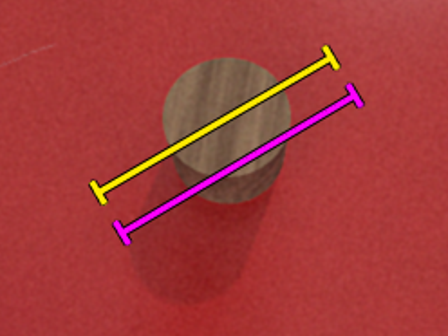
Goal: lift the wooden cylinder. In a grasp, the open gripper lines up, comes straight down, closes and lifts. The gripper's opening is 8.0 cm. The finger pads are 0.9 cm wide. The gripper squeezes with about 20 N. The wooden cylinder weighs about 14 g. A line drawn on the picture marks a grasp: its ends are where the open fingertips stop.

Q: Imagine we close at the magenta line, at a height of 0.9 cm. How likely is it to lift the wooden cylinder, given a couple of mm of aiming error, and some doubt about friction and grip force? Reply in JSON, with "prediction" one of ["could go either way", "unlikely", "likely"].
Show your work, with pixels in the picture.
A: Open fingertips: (122, 233) and (354, 95)
Way in: clear.
The fingers overlap it by 1.6 cm from their tips.
Width at the pads: 3.2 cm
Once gripped, the pads press on it about 20° from head-on.
Weight: about 14 g
Center of mass: (227, 133), 0.8 cm horizontally from the middle of where it's gripped
The pads can hold that.
Answer: {"prediction": "likely"}
